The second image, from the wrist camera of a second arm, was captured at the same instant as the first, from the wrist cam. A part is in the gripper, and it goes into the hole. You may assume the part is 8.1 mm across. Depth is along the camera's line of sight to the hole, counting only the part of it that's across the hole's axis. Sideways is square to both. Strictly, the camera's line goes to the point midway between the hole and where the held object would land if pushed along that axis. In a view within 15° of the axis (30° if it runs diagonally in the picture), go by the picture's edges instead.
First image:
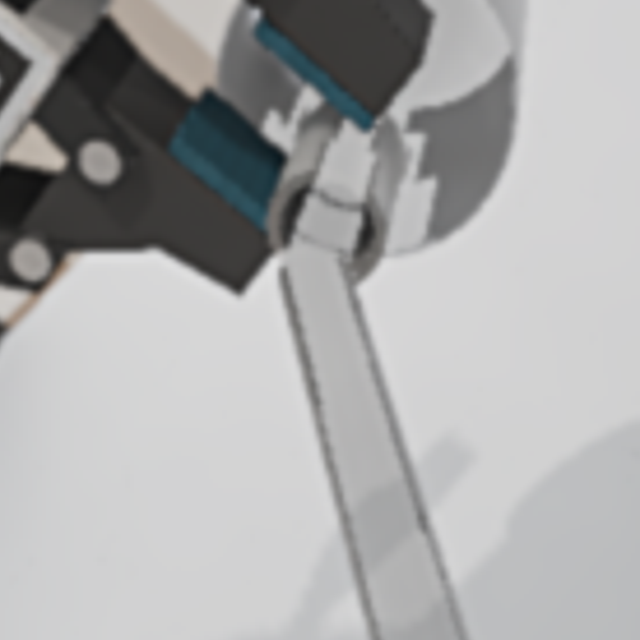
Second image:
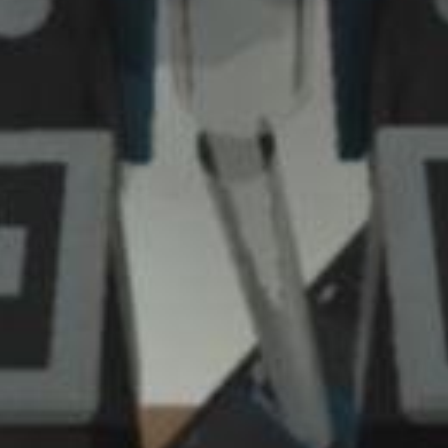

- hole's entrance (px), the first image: x=327, y=231
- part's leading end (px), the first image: x=315, y=279
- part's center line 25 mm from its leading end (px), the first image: x=344, y=381
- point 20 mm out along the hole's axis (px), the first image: x=308, y=291
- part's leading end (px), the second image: x=235, y=145
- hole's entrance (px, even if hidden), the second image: x=243, y=74
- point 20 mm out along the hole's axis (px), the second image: x=245, y=188
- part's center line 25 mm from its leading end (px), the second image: x=255, y=222
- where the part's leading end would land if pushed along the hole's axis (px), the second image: x=233, y=69
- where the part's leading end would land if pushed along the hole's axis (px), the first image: x=326, y=240
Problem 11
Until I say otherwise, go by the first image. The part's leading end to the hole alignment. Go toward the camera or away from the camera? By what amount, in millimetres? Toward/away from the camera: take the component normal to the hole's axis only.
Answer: toward, 1.0 mm
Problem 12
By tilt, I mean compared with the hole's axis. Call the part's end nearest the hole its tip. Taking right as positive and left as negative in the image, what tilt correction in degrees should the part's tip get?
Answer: 13°
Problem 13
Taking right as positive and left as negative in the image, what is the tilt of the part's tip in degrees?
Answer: -13°
